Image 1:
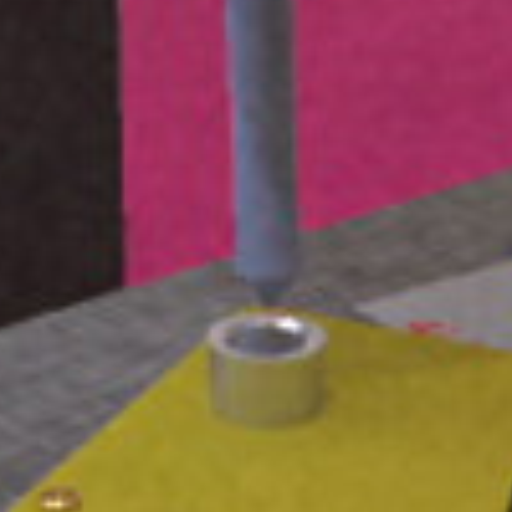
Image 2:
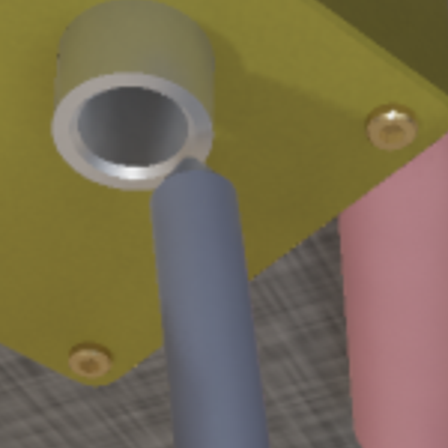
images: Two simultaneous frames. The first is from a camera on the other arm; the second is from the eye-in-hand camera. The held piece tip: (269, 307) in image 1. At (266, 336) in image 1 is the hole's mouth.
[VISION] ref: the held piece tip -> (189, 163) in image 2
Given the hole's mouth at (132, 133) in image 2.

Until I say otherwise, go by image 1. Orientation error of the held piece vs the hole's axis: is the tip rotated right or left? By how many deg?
Right, 2 degrees

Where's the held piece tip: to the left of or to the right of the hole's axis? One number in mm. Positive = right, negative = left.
0.4

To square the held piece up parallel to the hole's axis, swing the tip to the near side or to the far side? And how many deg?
Far side, 6 degrees

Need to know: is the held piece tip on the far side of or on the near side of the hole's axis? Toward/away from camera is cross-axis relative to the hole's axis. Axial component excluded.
Far side

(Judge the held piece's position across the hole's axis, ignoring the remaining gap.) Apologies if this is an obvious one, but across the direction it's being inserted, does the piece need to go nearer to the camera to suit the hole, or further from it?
nearer
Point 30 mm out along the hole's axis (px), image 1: (266, 99)
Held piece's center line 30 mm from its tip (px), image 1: (260, 66)
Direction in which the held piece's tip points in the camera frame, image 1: [0.07, 0.92, 0.39]
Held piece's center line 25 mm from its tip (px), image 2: (215, 388)
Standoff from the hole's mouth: 1.6 mm
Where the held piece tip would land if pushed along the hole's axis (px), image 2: (189, 149)
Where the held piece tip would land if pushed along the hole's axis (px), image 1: (269, 319)

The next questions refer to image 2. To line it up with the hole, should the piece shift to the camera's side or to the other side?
the camera's side

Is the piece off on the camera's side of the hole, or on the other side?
the other side
